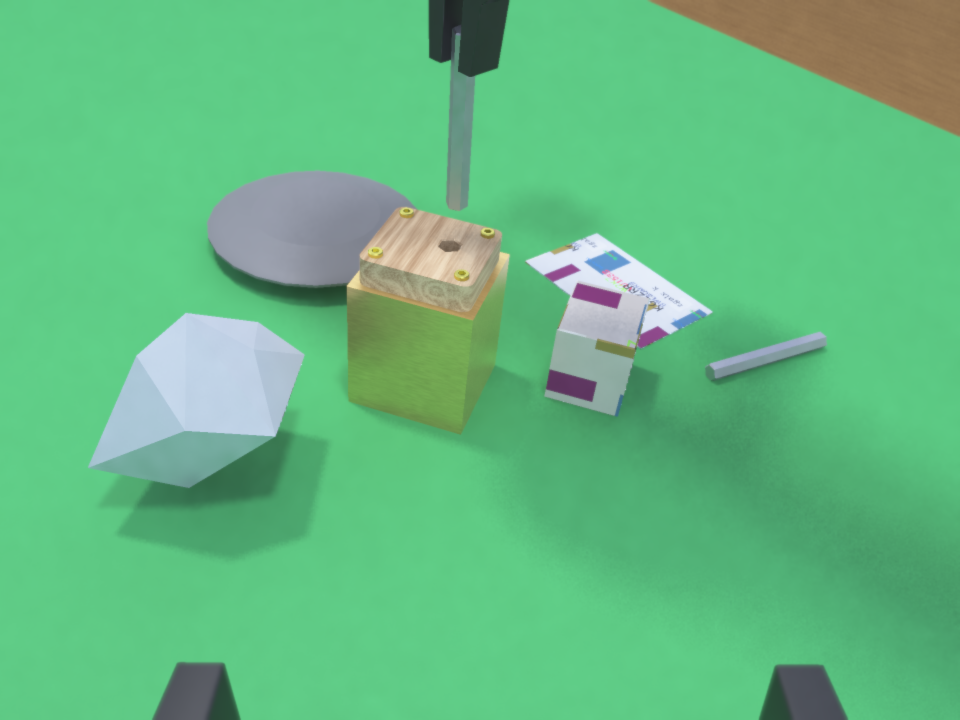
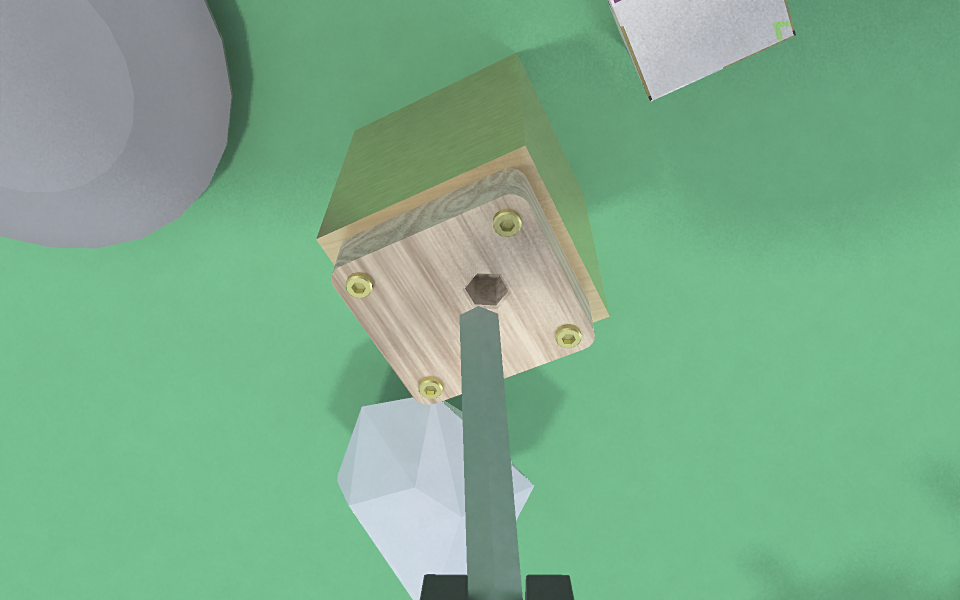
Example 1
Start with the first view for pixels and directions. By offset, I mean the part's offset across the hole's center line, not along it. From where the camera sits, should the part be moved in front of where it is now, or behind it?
in front

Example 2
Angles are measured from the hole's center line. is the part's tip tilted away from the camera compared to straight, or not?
yes

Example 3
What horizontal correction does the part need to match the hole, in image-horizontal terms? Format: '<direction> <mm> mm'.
left 1.5 mm

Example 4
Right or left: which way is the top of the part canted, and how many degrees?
Left, 2 degrees

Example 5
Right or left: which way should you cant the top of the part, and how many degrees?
Right, 2 degrees
